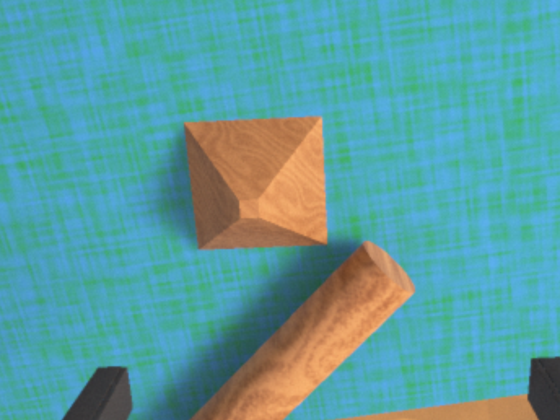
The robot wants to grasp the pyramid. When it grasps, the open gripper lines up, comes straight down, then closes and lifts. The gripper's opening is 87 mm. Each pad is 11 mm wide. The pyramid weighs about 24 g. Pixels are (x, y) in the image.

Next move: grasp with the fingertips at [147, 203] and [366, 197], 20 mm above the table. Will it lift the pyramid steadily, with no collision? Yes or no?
No
